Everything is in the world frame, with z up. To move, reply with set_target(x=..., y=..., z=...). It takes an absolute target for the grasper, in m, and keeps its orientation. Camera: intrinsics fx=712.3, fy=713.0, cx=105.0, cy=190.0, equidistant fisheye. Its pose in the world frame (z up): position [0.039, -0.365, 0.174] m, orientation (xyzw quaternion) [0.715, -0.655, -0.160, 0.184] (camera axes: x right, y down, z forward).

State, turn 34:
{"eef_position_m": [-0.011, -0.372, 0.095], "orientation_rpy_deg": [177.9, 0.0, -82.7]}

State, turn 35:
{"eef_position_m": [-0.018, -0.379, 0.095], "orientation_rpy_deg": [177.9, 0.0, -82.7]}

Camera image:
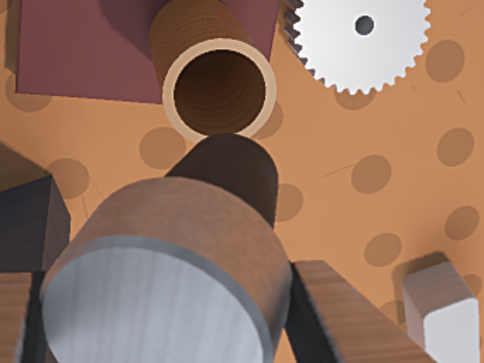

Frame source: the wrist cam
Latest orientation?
[177.9, 0.0, -82.7]
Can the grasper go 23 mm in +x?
set_target(x=0.005, y=-0.379, z=0.095)
